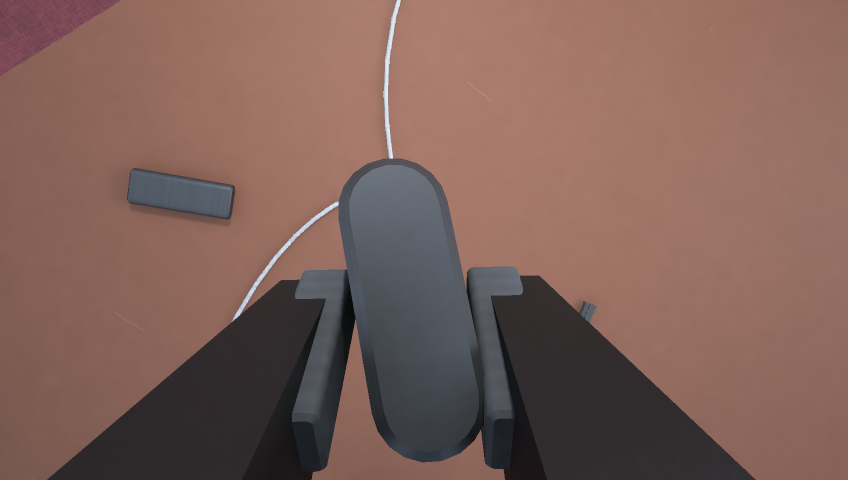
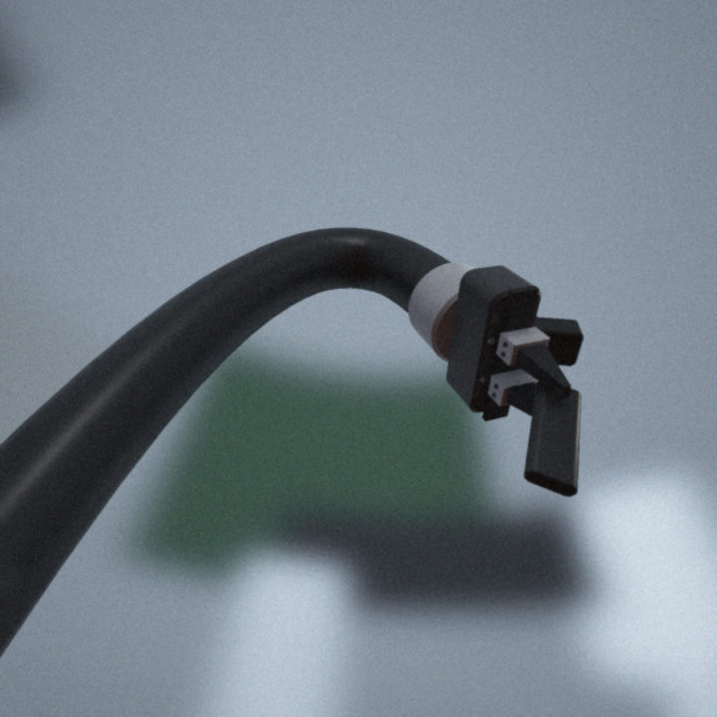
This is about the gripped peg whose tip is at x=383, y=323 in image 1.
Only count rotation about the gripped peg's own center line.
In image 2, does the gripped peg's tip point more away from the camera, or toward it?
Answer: Toward
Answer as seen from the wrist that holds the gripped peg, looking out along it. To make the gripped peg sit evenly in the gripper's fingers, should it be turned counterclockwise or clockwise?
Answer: Clockwise
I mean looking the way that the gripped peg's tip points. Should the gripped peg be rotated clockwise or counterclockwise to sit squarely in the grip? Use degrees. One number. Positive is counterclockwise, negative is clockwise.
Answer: -10.3
